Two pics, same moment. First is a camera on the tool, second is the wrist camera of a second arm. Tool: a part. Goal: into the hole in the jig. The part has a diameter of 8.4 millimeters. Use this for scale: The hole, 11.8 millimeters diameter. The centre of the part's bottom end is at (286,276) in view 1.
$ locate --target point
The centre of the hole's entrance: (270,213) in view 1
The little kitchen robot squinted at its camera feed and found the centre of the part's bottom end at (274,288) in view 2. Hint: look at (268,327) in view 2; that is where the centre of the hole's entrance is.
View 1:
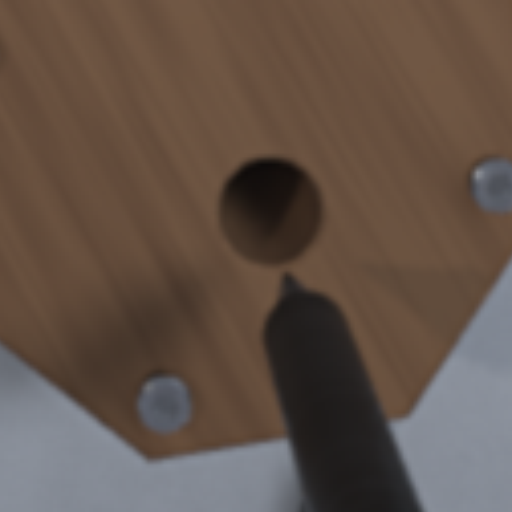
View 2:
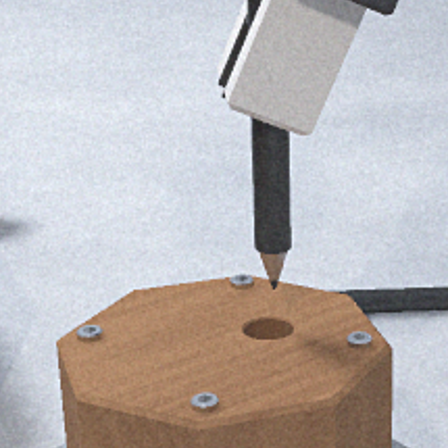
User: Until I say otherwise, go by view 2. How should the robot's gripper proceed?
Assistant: Move the part 2 mm left. Then guide it straight in.
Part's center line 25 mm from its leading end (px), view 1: (342,445)
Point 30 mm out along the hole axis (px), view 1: (328,384)
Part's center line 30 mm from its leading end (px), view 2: (271,167)
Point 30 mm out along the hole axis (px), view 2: (265,209)
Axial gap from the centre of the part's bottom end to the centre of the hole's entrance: 10 mm
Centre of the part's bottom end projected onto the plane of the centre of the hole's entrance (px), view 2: (275,327)
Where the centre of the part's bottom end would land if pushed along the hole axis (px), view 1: (270,227)

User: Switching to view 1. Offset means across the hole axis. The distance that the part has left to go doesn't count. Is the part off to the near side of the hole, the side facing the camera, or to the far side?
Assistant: far
